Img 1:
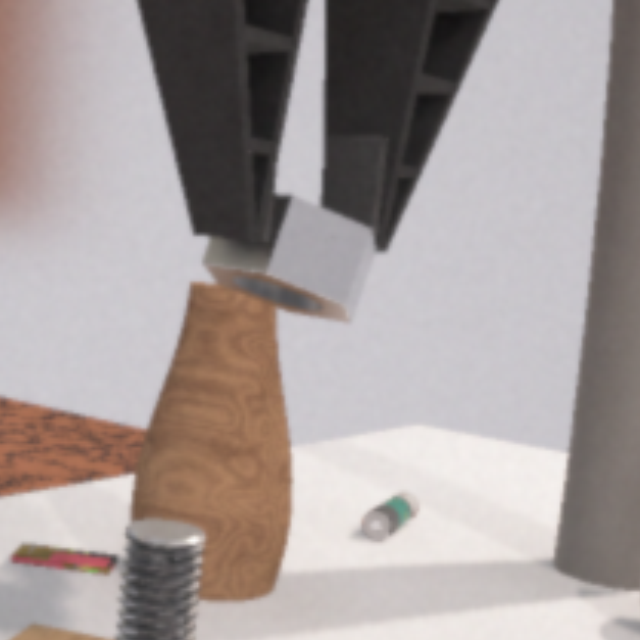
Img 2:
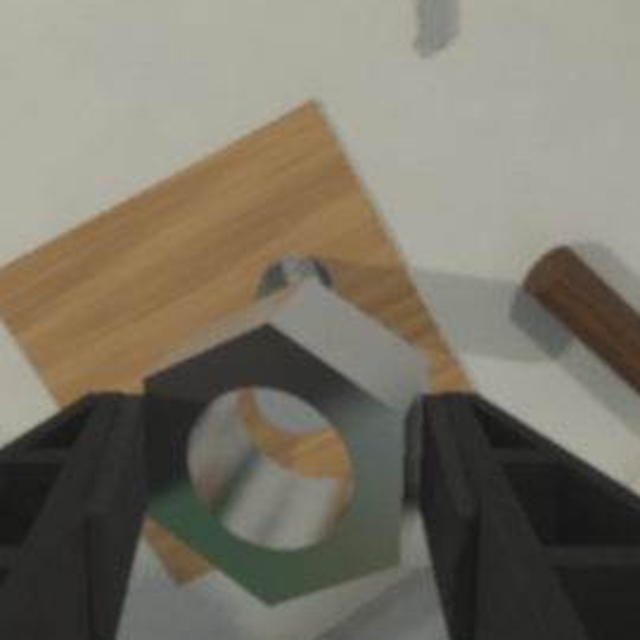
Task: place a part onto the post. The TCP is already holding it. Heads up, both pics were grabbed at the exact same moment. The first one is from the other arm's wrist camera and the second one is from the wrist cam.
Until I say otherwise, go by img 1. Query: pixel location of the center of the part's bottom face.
(277, 294)

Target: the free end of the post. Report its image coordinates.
(165, 529)

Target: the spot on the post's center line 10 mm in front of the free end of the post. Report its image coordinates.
(169, 488)

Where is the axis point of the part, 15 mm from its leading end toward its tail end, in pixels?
(299, 229)

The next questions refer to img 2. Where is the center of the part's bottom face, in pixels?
(309, 407)

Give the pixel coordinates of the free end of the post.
(299, 391)

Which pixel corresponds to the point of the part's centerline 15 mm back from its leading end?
(273, 461)

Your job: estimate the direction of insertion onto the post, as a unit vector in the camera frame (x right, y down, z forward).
[0.00, -0.24, 0.97]

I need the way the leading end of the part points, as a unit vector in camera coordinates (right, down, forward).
[0.31, -0.21, 0.93]

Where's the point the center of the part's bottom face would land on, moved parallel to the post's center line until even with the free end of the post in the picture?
(302, 260)

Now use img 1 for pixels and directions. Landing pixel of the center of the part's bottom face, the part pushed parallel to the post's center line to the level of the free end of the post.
(248, 559)

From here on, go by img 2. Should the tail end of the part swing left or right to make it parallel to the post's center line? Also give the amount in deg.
Right, 18.0°

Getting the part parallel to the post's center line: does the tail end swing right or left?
Right

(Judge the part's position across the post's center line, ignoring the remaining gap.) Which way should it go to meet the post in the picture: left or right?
Left

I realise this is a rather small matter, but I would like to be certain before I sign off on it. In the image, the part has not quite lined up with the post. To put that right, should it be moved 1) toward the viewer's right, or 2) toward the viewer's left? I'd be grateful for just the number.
2

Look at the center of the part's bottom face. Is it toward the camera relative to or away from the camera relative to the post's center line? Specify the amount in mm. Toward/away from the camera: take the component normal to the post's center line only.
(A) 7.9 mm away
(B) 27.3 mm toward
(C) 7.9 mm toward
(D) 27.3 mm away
B

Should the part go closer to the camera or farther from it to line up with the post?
Farther

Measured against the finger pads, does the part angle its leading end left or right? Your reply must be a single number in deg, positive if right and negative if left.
+18.1

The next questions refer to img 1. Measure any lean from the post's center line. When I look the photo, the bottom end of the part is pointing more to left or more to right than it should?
left
